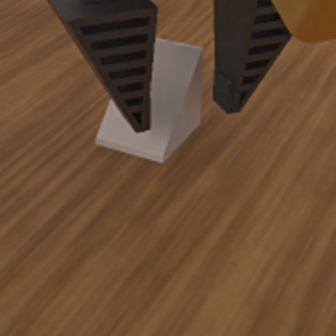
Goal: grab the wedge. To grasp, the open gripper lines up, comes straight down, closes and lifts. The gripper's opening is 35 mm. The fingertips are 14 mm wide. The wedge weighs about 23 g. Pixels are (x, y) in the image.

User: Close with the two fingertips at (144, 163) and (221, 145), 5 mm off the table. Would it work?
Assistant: No.
